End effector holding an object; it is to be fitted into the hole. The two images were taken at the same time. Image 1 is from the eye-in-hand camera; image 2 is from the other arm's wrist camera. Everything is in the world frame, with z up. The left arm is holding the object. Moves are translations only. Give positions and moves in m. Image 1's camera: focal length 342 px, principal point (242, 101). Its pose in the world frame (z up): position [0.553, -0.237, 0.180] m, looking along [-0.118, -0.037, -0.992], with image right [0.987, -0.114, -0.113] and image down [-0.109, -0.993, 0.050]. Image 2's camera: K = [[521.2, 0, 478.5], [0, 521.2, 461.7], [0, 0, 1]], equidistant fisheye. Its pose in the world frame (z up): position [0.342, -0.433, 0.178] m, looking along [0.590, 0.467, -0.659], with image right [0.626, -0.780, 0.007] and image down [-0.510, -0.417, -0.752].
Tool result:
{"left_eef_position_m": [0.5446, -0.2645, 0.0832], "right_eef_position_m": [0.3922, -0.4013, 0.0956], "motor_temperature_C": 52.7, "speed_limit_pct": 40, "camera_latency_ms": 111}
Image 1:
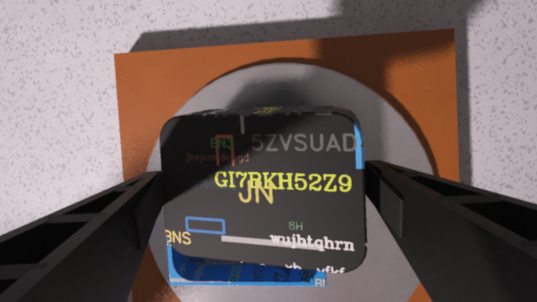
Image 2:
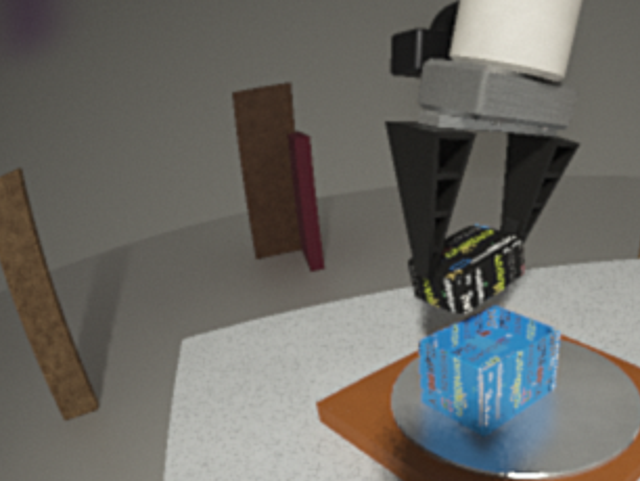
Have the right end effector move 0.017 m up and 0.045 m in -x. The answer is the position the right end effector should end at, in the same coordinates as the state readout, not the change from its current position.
[0.3472, -0.4013, 0.1126]
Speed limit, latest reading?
40%
